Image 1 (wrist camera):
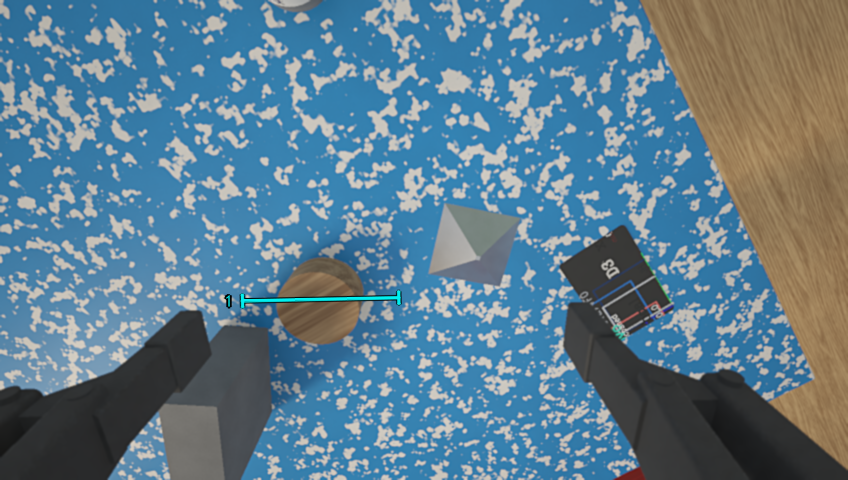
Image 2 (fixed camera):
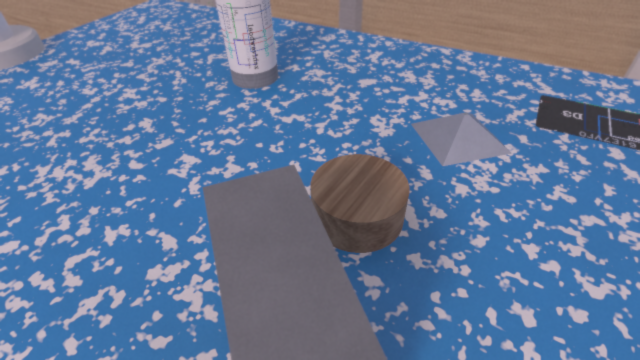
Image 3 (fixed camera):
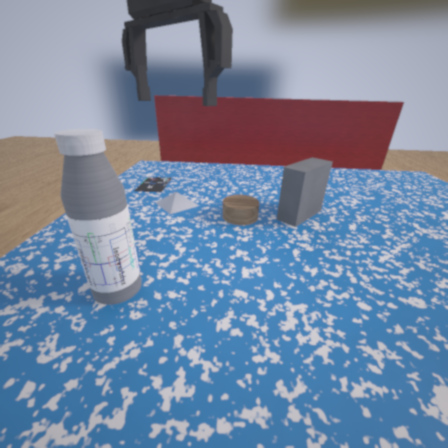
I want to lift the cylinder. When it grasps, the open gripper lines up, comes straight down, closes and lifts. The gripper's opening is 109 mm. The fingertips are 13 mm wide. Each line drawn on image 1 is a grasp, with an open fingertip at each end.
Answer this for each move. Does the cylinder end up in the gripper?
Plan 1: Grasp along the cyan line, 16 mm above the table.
Yes.
